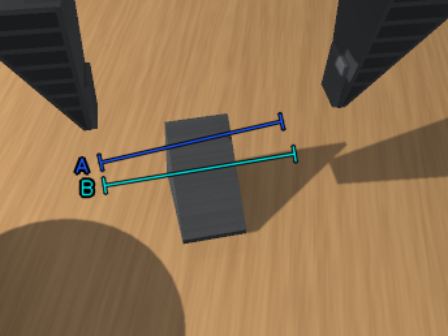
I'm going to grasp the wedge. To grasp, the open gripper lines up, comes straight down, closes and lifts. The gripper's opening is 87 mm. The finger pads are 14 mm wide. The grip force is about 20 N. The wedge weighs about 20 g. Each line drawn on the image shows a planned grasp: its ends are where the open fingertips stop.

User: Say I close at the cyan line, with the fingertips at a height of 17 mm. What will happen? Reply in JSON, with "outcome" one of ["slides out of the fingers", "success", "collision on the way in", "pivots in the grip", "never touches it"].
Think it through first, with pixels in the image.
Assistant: Open fingertips: (104, 185) and (294, 153)
Way in: clear.
The fingers overlap it by 13 mm from their tips.
Width at the pads: 27 mm
Once gripped, the pads press on it head-on.
Weight: about 20 g
Center of mass: (202, 175), 0 mm horizontally from the middle of where it's gripped
The pads can hold that.
Answer: {"outcome": "success"}
